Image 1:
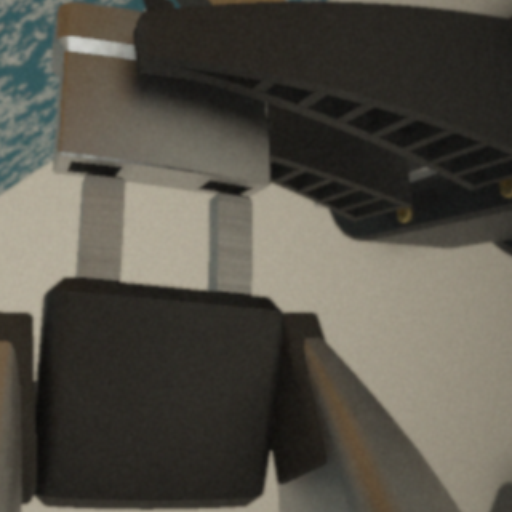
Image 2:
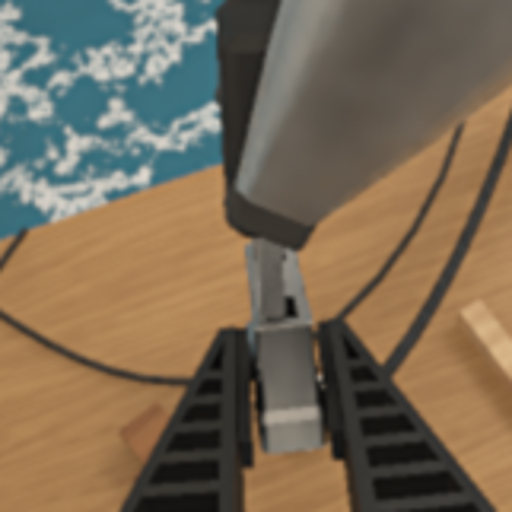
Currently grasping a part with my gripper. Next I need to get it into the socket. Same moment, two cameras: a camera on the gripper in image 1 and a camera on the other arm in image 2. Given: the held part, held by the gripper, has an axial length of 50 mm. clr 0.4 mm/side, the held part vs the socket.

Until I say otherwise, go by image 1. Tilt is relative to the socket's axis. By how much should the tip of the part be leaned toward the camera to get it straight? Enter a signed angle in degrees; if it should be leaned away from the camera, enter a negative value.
3°
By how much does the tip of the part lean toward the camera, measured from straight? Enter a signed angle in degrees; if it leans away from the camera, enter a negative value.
-3°
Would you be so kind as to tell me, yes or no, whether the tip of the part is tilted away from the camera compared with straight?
Yes
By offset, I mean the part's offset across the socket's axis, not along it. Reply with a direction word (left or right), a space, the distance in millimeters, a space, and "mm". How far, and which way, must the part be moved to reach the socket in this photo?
left 1.2 mm
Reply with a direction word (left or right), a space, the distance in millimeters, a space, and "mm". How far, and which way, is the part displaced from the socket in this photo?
right 1.2 mm
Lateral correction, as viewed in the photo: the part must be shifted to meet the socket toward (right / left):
Left
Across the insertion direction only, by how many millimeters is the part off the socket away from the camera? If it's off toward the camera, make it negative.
+2.2 mm
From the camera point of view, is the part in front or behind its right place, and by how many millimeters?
Behind, 2.2 mm
